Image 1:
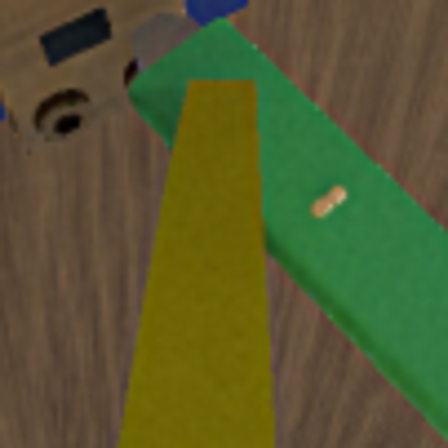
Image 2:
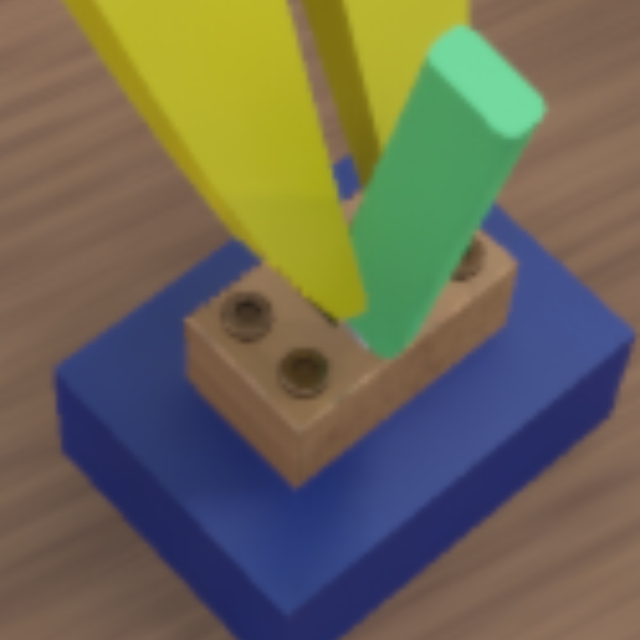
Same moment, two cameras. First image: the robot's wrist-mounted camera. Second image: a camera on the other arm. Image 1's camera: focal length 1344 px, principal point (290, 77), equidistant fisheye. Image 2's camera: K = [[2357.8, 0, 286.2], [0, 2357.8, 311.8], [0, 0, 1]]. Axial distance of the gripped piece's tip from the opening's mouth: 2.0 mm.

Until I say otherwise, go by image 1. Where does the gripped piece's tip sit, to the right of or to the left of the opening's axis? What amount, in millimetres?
Right, 6 mm

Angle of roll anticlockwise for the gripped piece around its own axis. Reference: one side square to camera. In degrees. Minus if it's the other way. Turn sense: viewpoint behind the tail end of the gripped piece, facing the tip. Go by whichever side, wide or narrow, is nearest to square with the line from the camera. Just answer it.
-15

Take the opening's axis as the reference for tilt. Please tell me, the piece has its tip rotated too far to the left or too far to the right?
Too far to the left.

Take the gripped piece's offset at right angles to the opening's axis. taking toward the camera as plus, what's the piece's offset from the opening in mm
-2 mm

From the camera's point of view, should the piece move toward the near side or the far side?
Toward the near side.

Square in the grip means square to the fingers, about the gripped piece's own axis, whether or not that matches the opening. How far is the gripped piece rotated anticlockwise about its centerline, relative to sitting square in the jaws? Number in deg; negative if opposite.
8
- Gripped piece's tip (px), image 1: (146, 30)
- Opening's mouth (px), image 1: (76, 36)
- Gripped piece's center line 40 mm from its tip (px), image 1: (416, 303)
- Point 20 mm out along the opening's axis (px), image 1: (158, 186)
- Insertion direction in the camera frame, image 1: [-0.47, -0.70, 0.54]
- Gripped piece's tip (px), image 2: (359, 329)
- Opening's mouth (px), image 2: (330, 296)
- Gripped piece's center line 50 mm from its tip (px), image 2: (448, 156)
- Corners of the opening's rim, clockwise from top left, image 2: (294, 289), (326, 265), (365, 303), (333, 327)
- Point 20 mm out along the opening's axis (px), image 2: (338, 207)
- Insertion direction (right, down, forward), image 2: [-0.03, 0.51, 0.86]
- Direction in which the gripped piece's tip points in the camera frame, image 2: [-0.15, 0.36, 0.92]
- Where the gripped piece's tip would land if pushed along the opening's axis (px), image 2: (358, 337)
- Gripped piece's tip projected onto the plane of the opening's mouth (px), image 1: (139, 16)
